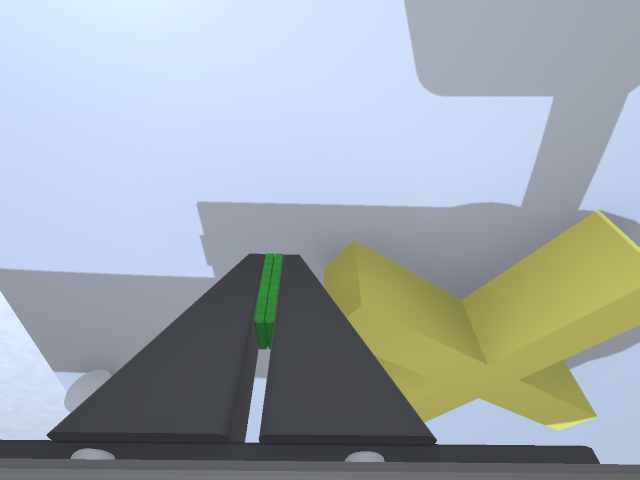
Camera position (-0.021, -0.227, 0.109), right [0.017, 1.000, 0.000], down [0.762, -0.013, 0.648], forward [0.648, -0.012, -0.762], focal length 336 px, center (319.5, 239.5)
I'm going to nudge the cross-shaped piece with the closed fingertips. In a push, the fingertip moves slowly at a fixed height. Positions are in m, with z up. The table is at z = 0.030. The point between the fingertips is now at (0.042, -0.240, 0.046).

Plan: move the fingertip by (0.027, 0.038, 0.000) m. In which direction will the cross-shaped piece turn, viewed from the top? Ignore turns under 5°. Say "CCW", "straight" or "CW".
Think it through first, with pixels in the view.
The push goes from (275, 267) to (404, 327).
In the view, it goes mostly right.
The center of mass is at (469, 348). Projected to the push's height, it's at (473, 357).
The push's line passes through the center of mass.
Pushing right, through the center of mass, slides it with almost no turn.
Answer: straight

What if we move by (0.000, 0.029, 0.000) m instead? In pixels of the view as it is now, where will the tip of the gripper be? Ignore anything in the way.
(385, 266)

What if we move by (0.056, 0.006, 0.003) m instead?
(306, 381)
